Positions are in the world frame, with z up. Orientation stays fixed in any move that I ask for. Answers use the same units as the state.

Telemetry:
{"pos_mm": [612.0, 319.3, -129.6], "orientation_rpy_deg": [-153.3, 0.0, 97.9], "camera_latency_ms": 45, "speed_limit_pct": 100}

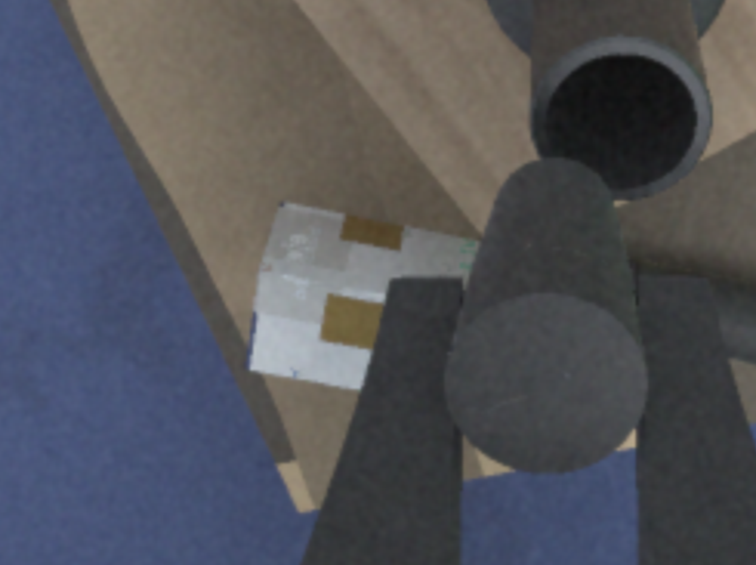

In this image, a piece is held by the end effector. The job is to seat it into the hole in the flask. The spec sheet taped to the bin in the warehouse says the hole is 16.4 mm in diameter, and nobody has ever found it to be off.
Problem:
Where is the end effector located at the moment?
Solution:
[612.0, 319.3, -129.6]

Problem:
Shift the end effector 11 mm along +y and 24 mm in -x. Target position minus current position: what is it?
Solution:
[-24.0, 11.0, 0.0]
